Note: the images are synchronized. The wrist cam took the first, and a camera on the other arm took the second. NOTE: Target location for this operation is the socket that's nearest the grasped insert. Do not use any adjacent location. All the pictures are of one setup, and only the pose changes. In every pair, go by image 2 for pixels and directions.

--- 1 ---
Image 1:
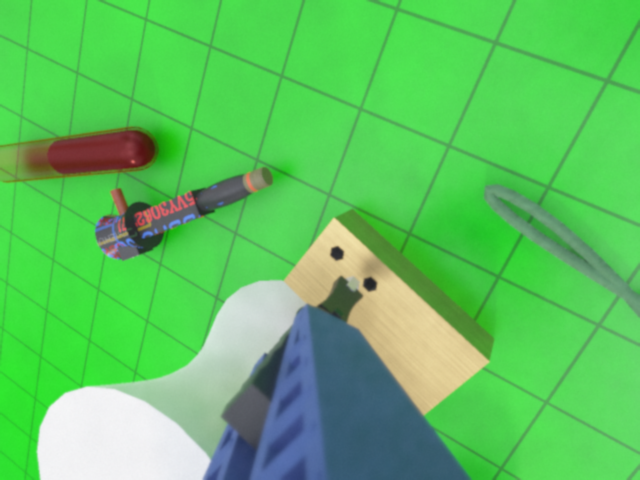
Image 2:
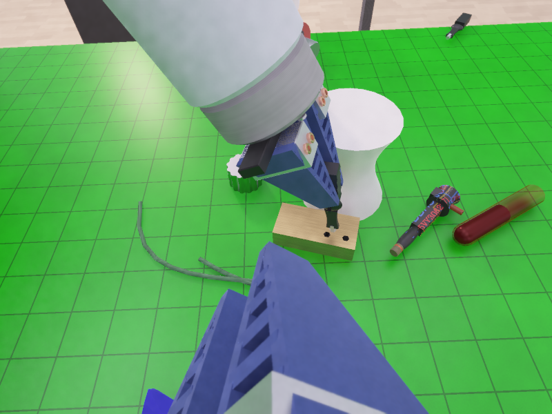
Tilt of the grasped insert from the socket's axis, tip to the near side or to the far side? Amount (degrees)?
6° to the far side

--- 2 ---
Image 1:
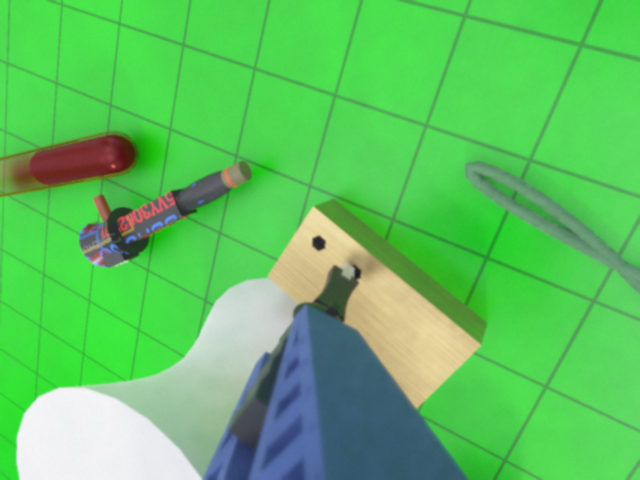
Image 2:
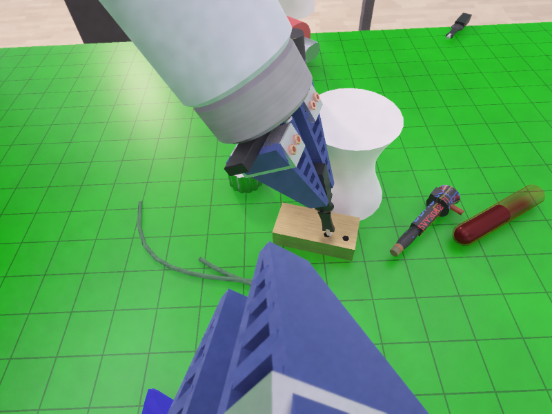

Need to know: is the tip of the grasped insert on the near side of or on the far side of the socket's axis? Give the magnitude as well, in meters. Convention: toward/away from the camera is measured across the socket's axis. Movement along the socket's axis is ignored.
0.000 m
